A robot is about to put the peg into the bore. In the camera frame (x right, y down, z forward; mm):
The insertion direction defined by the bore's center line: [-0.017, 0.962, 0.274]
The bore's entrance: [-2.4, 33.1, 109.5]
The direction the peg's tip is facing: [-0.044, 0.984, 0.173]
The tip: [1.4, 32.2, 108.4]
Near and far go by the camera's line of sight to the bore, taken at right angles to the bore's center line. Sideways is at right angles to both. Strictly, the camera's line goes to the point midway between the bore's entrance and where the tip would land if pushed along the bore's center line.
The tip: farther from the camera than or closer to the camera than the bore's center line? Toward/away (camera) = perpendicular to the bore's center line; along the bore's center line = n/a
Closer

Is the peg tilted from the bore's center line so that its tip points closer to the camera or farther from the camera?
Closer

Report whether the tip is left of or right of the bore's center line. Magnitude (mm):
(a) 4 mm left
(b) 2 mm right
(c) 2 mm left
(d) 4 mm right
d

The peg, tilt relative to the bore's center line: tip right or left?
Left
